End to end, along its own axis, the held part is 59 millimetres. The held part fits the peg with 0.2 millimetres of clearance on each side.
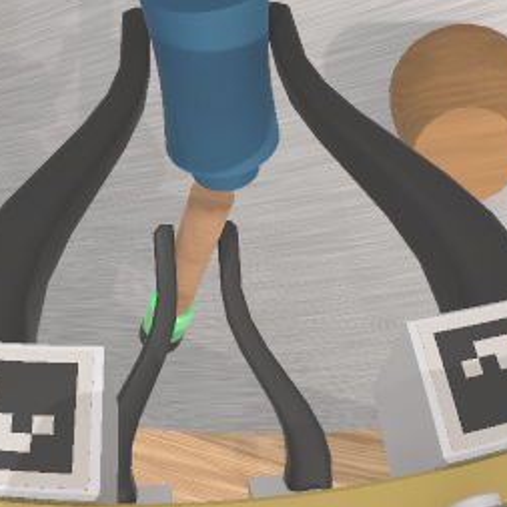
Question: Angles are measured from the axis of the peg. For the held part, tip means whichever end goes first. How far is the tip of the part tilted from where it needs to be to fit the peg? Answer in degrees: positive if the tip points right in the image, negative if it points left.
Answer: +18°
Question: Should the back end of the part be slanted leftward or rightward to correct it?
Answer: It should be slanted rightward.
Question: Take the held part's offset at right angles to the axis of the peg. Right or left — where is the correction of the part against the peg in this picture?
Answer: Left
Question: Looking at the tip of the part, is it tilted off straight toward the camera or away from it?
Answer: Toward
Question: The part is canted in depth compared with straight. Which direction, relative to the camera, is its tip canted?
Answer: Toward the camera
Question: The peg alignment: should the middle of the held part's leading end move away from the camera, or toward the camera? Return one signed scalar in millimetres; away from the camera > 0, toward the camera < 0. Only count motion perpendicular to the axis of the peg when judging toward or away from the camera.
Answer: +1.0
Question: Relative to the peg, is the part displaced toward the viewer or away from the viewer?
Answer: Toward the viewer
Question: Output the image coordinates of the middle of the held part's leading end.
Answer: (225, 167)
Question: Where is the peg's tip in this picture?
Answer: (212, 194)
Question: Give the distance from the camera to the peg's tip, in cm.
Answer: 15.2 cm
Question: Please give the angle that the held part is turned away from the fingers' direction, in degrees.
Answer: 93 deg
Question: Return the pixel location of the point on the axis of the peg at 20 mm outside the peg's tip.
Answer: (232, 138)
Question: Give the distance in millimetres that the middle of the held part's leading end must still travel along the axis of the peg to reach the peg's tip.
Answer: 11.6 mm
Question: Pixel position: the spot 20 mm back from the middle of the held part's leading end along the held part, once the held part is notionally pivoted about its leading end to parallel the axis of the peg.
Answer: (247, 104)
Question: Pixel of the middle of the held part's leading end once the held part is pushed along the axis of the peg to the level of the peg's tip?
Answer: (214, 198)
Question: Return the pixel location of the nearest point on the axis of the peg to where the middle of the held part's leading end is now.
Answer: (223, 163)
